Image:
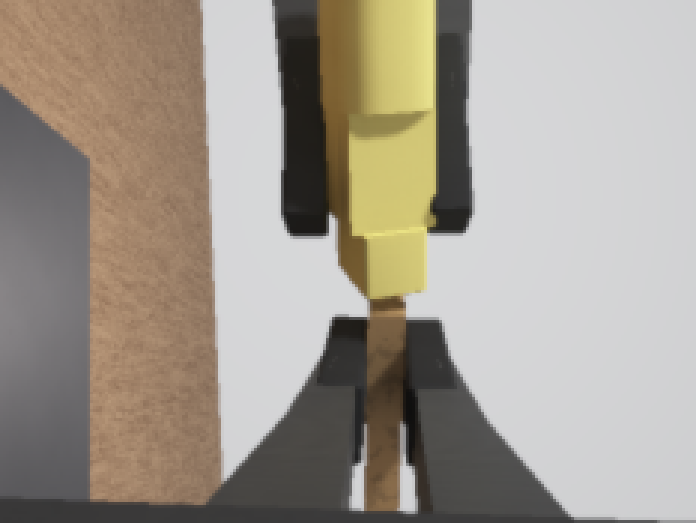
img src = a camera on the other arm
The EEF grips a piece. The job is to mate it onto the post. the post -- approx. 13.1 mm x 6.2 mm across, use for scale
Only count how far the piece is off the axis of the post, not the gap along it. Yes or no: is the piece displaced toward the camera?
No
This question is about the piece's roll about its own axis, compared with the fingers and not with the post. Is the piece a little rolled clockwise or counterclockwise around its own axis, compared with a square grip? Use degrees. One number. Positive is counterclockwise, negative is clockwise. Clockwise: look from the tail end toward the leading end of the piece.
18
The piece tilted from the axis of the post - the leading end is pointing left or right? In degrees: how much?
Right, 2°
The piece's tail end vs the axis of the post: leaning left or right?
Left
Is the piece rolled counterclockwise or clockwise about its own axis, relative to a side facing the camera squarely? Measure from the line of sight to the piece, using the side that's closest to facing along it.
Counterclockwise
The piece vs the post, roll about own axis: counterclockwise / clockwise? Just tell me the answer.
Counterclockwise
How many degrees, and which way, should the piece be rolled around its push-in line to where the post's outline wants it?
20° clockwise.
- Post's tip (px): (387, 300)
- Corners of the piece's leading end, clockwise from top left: (336, 265), (392, 257), (428, 291), (366, 301)
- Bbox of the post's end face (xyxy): [368, 286, 406, 315]
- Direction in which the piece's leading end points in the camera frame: [0.02, 0.96, 0.27]
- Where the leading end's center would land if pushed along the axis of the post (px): (379, 295)
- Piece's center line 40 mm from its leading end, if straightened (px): (386, 43)
